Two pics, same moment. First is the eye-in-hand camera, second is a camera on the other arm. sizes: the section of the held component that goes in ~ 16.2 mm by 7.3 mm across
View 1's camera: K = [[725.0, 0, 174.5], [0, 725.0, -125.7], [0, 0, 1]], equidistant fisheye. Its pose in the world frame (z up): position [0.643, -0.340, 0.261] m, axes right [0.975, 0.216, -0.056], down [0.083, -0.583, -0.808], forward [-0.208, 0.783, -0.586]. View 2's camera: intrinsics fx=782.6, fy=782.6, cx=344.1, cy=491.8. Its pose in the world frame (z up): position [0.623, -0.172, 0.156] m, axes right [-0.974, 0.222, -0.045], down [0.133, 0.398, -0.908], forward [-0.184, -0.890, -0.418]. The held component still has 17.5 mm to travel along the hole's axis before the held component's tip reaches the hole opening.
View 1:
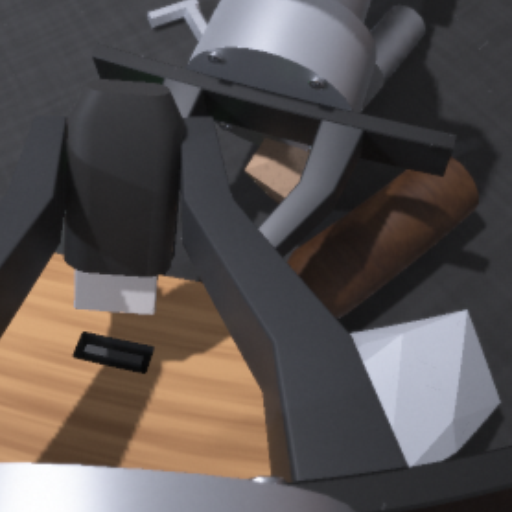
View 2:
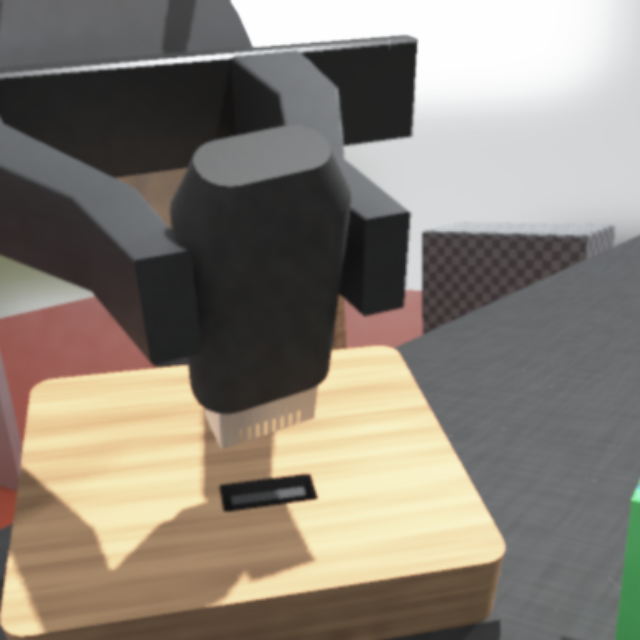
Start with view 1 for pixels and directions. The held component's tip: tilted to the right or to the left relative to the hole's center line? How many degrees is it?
7° left
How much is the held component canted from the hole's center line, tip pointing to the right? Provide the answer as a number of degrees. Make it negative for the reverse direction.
-7
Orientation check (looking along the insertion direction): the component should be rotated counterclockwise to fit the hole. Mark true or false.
False
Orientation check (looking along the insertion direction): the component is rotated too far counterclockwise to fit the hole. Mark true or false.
True
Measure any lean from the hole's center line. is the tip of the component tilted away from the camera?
no
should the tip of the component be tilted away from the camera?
yes
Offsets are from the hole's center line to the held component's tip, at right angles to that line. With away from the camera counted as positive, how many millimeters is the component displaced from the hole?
1.6 mm
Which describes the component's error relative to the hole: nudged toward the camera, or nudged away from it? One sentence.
It's nudged away from the camera.
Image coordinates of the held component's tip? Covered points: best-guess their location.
x=115, y=303
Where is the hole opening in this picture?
x=113, y=352
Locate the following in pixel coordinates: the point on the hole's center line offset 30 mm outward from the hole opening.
x=105, y=273
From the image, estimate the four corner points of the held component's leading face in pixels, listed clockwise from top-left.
x=76, y=290, x=154, y=296, x=155, y=315, x=73, y=309
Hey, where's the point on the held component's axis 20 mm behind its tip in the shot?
x=119, y=221
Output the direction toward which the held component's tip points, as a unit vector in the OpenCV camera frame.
[-0.08, 1.00, 0.02]
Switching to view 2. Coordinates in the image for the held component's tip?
x=260, y=417
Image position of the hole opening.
x=268, y=492
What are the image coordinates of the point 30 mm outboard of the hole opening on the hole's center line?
x=259, y=341
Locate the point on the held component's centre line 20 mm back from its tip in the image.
x=261, y=332
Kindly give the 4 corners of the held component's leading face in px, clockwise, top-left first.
x=204, y=415, x=297, y=385, x=315, y=419, x=221, y=450
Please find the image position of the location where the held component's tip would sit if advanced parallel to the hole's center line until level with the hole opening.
x=265, y=499
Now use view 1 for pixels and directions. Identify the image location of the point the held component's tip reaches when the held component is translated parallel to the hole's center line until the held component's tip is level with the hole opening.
x=119, y=346
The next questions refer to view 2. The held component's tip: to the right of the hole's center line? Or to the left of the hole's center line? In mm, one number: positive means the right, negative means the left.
-0.5
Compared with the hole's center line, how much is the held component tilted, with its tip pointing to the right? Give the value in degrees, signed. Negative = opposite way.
-2
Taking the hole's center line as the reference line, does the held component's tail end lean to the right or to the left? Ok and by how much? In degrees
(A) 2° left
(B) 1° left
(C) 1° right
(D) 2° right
D
